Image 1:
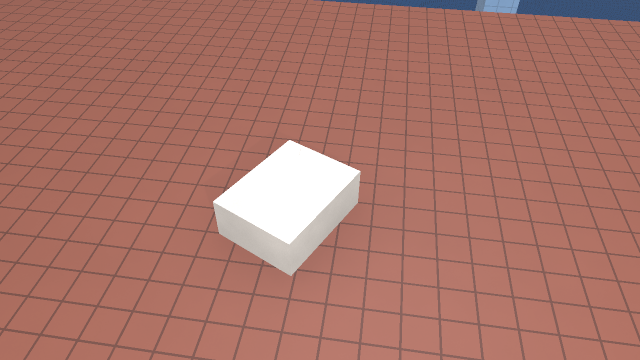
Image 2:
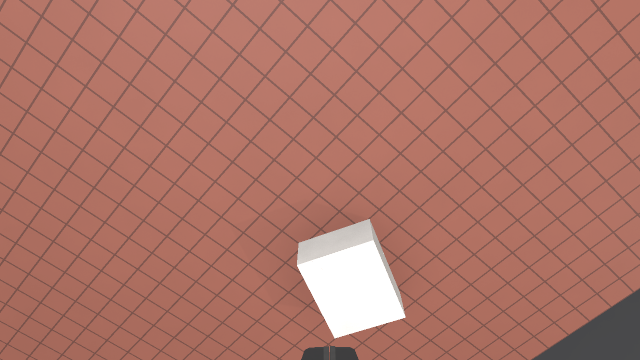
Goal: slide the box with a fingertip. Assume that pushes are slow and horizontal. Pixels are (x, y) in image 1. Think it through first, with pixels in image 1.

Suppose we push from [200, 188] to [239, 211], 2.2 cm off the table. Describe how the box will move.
Center of mass: [290, 202]
Looking along the push, its line passes 3.1 cm right of the center of mass.
Pushing on the right turns it counterclockwise.
Answer: It slides, and turns counterclockwise by about 20° (seen from above).
